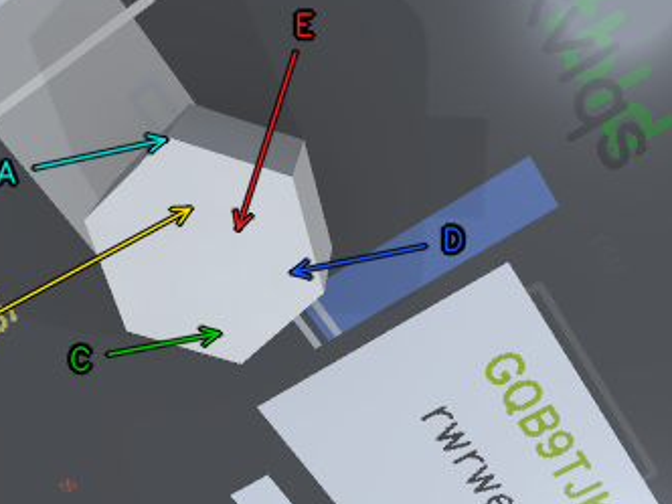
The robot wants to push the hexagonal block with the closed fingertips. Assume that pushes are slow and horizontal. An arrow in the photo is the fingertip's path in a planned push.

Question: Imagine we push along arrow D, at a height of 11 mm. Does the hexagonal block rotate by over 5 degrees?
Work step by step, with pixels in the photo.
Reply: The push goes from (425, 246) to (292, 272).
In the photo, it goes mostly left.
The center of mass is at (216, 235).
The push's line passes below the center of mass.
Pushing left, below the center of mass, turns it clockwise.
Answer: Yes.
